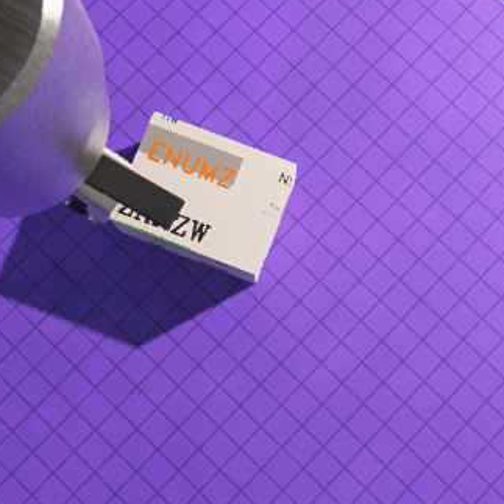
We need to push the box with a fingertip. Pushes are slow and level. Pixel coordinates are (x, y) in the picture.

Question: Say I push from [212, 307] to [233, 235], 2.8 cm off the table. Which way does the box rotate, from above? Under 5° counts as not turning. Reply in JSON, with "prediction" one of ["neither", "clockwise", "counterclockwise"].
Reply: {"prediction": "counterclockwise"}
